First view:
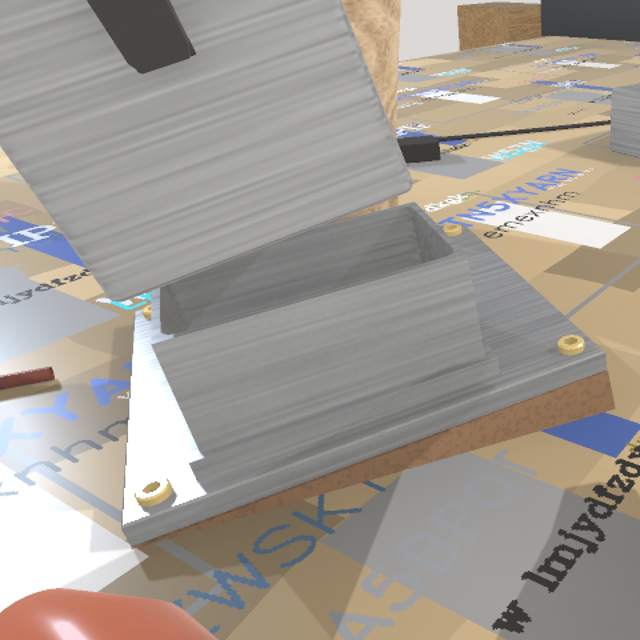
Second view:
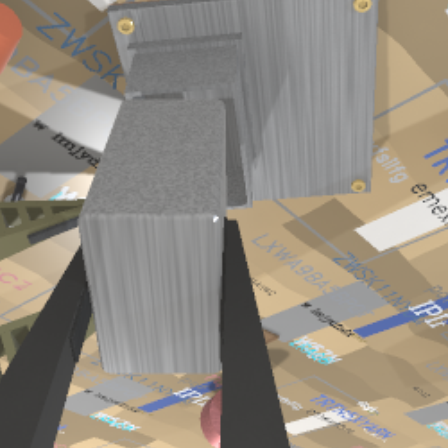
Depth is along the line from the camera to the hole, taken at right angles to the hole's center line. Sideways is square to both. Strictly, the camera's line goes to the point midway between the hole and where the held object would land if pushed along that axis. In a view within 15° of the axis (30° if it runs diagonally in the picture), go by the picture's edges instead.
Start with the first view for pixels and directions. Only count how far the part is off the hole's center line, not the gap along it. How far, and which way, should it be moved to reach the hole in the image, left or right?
3.8 mm right
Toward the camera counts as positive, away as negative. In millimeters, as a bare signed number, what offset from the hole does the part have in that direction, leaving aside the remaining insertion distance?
4.1
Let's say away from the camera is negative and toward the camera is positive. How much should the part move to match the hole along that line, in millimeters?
-4.1 mm
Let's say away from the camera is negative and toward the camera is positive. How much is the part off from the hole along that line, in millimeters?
+4.1 mm
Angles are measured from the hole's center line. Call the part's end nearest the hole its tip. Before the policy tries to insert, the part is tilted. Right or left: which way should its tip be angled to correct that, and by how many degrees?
Left, 10 degrees
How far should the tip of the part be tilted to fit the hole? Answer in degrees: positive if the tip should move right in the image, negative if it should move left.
-10°
